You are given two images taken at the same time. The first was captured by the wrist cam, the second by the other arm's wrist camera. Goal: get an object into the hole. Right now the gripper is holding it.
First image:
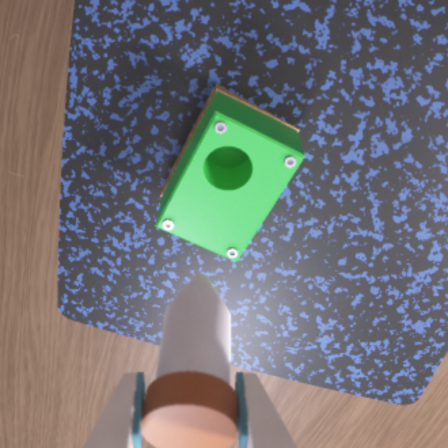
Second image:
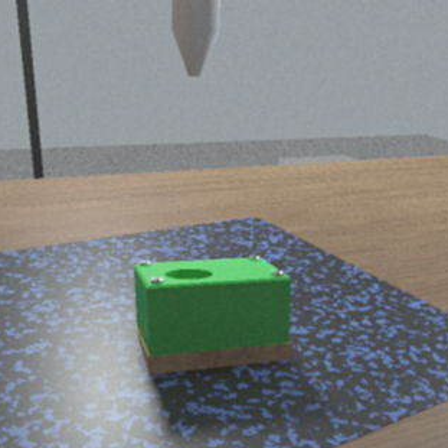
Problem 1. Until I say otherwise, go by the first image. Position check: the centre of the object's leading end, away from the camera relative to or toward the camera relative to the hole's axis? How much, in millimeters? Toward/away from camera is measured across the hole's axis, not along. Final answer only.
Toward, 1.4 mm
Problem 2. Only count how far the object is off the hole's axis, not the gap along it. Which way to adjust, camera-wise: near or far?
Far.
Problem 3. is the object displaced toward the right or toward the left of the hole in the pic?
toward the left
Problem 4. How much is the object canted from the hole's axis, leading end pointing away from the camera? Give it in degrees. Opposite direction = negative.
-3.4
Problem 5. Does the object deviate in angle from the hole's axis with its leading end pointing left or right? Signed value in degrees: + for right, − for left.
-0.3
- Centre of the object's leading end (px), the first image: (200, 279)
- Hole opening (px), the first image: (228, 168)
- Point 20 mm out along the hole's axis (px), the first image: (227, 187)
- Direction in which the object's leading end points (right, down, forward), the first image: [0.06, -0.60, 0.80]
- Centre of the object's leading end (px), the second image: (194, 76)
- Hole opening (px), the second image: (188, 274)
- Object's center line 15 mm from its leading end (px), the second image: (195, 39)
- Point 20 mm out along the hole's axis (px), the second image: (188, 233)
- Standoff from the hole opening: 90.1 mm
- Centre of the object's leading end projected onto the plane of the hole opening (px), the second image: (197, 277)
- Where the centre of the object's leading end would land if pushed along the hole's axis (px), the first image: (210, 165)
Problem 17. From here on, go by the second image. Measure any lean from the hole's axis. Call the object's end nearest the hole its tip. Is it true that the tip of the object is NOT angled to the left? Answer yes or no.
no
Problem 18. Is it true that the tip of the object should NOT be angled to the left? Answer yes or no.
yes
